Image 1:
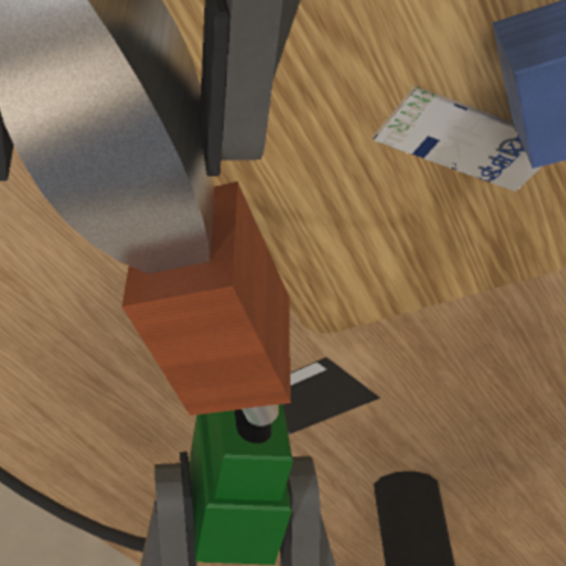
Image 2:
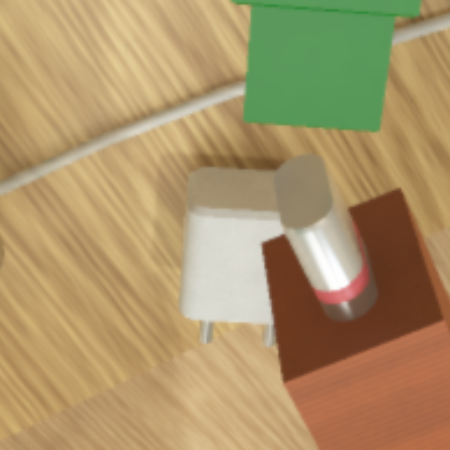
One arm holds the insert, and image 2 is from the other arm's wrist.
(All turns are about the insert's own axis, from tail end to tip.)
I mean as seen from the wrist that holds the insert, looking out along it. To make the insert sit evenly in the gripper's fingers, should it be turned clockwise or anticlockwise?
Anticlockwise

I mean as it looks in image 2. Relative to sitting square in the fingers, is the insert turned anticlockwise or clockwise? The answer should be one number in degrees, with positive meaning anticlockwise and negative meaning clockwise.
8

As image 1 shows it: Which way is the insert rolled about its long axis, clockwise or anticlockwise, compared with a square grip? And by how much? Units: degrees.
Clockwise, 8 degrees

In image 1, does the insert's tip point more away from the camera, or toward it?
Away

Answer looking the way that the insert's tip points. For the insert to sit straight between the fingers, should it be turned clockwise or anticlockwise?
Anticlockwise
